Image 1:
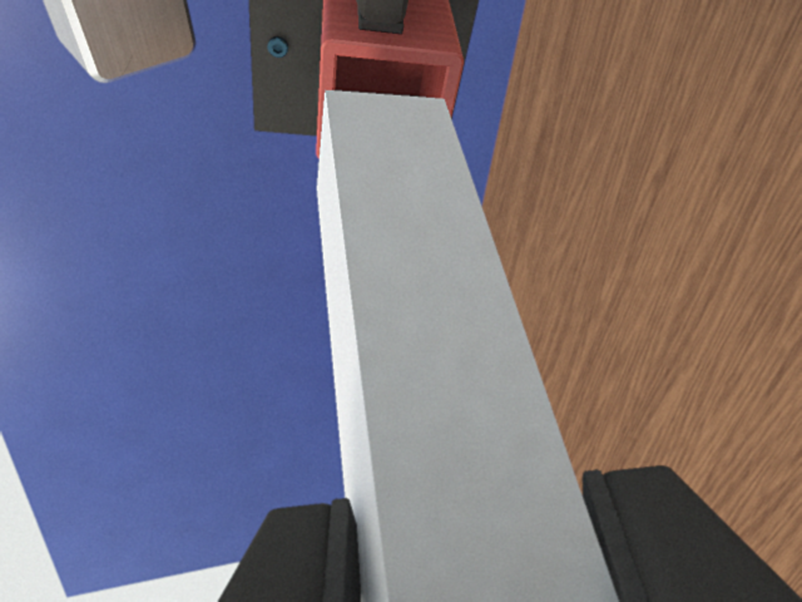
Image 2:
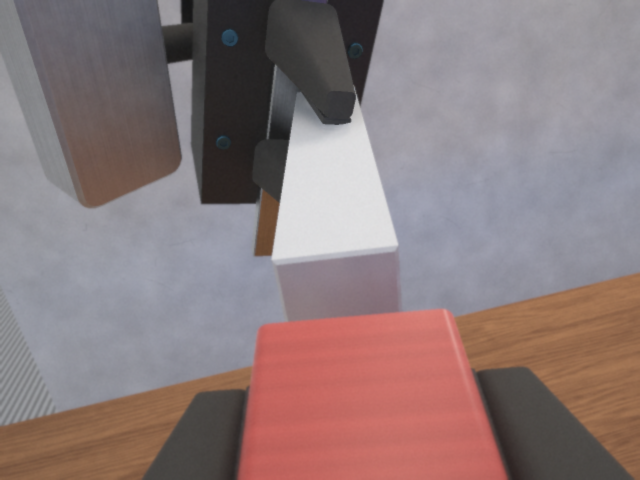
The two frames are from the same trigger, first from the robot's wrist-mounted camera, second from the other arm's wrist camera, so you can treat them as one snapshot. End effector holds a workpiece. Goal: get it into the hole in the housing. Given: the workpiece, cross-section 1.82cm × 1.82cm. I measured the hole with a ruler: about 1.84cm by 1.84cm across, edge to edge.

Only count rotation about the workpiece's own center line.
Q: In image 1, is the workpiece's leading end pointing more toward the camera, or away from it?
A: away
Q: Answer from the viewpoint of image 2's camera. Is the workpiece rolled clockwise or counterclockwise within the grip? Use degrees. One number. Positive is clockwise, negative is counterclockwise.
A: -17
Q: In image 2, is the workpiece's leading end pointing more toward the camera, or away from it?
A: toward
